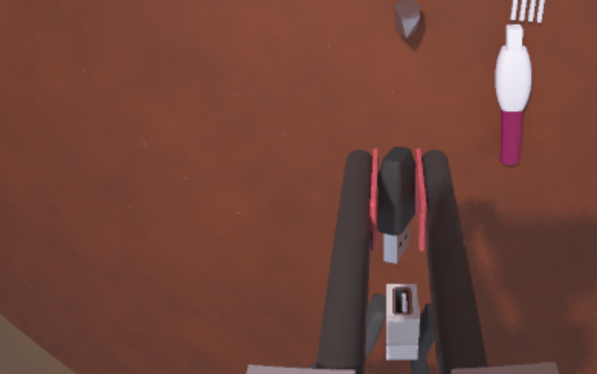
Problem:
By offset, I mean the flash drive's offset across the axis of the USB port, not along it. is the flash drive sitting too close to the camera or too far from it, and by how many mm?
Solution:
too close to the camera, 2.1 mm
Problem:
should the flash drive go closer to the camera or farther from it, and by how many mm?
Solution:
farther from the camera, 2.1 mm
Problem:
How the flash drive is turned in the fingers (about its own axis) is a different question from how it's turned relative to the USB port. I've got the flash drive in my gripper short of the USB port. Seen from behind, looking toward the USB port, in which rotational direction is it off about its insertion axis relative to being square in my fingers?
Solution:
Clockwise
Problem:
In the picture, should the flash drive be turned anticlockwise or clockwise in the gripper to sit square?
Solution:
anticlockwise
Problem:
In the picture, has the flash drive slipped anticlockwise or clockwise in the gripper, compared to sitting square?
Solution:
clockwise
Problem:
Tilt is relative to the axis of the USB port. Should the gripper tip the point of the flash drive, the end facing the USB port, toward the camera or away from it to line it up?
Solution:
Away from it
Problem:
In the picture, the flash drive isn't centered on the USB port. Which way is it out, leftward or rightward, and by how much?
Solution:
Leftward, 2.2 mm
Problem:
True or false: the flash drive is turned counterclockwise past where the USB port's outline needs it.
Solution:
False
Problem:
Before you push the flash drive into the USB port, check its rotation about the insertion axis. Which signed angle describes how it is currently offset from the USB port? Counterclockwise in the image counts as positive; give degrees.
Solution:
-22°
